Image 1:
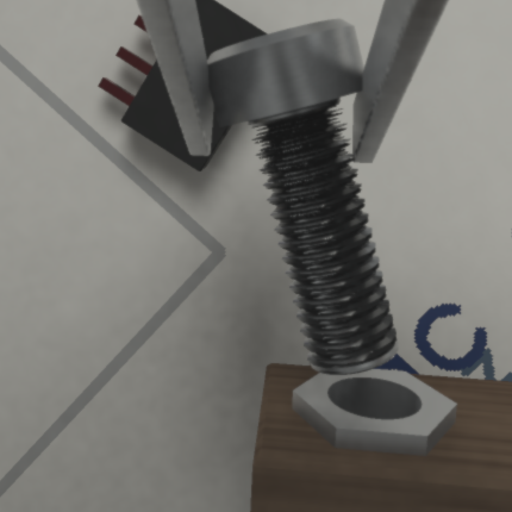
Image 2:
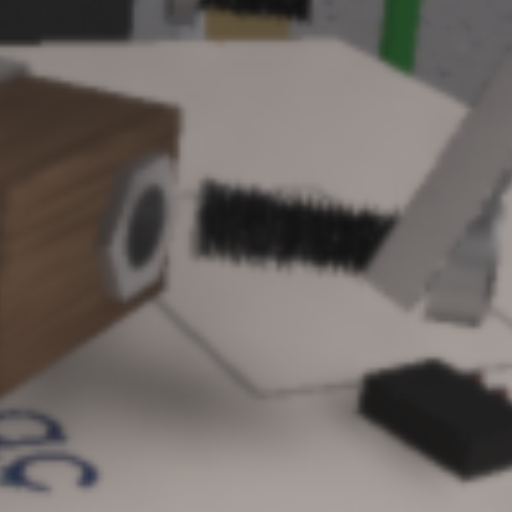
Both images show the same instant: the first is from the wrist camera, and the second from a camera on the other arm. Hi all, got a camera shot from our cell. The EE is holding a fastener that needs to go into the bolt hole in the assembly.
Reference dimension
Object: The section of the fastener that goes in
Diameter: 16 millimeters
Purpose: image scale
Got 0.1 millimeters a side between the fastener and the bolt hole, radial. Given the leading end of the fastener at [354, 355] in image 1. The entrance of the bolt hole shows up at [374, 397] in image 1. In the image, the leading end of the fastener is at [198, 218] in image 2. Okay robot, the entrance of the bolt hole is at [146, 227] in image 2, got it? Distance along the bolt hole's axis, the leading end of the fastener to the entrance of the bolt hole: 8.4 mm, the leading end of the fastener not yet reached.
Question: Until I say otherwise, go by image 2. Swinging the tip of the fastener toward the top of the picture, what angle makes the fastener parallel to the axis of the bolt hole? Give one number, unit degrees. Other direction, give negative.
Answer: 6

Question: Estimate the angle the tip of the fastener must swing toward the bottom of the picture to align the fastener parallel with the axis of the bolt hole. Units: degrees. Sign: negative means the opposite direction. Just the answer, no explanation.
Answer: -6

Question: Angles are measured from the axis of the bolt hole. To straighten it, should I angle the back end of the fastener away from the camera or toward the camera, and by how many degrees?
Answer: Toward the camera, 16 degrees

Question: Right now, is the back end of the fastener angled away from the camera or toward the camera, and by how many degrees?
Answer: Away from the camera, 16 degrees

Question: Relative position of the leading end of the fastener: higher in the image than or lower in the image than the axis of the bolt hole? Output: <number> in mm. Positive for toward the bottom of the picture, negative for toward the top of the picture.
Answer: -4

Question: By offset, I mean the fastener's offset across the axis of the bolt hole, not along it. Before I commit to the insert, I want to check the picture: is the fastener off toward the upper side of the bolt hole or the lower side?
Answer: It's off toward the upper side in the picture.

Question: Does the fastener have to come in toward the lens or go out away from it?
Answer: in

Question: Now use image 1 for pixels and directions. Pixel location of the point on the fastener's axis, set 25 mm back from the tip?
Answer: [319, 215]

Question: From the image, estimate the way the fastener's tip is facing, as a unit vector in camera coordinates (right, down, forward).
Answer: [0.25, 0.96, 0.12]

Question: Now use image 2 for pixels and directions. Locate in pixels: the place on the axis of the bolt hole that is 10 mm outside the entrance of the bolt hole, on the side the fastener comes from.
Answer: [195, 239]

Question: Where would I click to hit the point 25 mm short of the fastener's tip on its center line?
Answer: [333, 237]

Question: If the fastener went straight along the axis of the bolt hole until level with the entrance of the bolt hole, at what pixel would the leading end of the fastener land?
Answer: [157, 208]

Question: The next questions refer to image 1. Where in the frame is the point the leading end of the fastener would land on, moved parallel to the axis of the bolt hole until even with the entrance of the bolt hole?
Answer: [351, 401]

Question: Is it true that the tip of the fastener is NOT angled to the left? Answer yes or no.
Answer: yes

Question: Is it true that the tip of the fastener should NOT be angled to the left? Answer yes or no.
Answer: no
